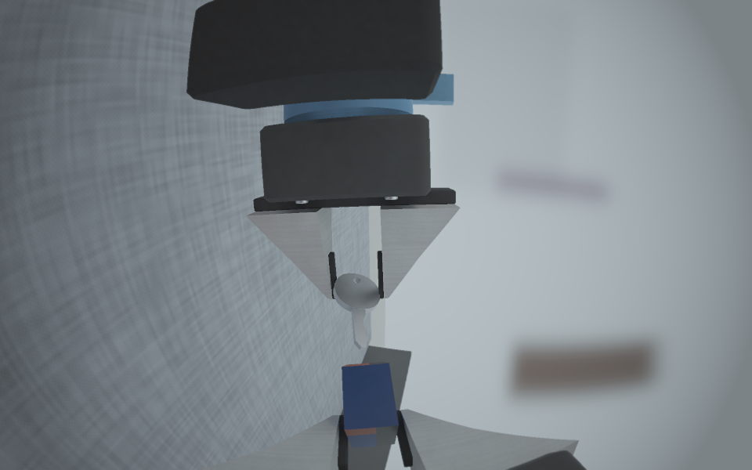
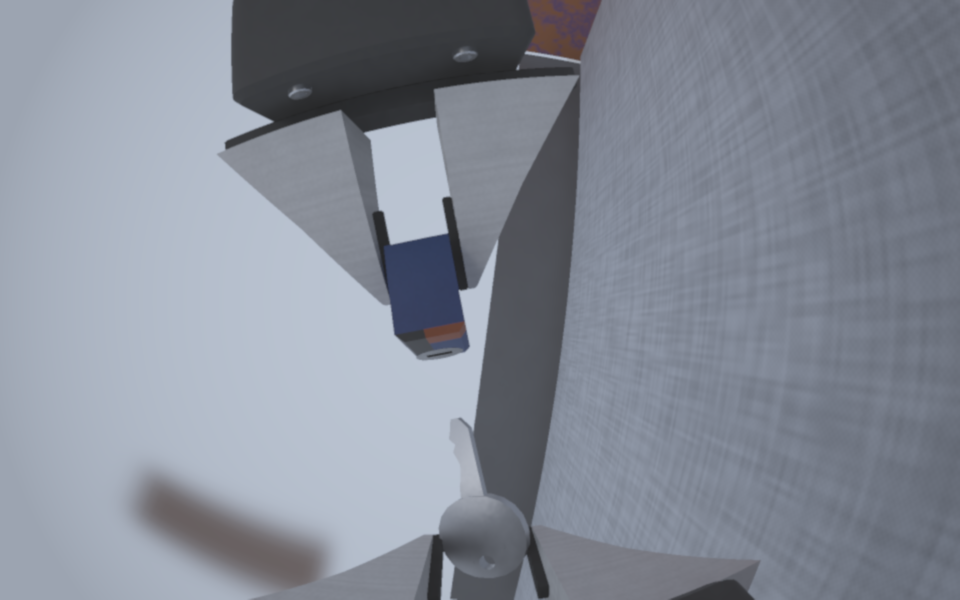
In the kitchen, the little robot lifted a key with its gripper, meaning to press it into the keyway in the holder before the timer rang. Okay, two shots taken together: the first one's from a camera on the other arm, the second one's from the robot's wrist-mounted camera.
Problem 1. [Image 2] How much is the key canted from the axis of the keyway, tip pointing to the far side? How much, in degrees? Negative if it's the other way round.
2
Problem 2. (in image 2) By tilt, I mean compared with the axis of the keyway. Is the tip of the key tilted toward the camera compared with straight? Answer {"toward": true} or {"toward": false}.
{"toward": false}
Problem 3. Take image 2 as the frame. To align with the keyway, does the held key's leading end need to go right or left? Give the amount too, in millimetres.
1 mm left
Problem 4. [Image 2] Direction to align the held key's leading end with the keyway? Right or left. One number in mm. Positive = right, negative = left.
-1
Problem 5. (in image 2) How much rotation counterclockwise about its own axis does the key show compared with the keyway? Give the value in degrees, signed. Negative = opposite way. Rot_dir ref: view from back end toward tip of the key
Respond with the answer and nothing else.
20
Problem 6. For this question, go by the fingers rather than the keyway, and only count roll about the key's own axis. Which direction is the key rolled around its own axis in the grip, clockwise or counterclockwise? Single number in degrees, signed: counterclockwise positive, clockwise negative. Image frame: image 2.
22
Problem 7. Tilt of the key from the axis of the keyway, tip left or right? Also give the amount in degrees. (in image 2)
1° left
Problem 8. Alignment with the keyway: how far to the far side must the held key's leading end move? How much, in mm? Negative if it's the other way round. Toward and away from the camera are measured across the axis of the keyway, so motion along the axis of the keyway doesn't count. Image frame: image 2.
1
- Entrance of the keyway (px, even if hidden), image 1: [369, 386]
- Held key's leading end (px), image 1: [362, 348]
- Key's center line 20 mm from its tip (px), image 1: [358, 310]
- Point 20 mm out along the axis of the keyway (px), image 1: [365, 343]
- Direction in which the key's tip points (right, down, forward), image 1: [0.12, 0.60, -0.79]
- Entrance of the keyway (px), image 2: [439, 354]
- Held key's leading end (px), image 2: [455, 418]
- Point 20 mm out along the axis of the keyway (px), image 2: [454, 430]
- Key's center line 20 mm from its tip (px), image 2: [473, 495]
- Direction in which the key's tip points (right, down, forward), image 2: [-0.22, -0.91, 0.35]
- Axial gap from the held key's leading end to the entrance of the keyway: 17 mm
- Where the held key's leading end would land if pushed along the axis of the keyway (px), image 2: [443, 352]
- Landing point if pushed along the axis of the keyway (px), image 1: [366, 385]
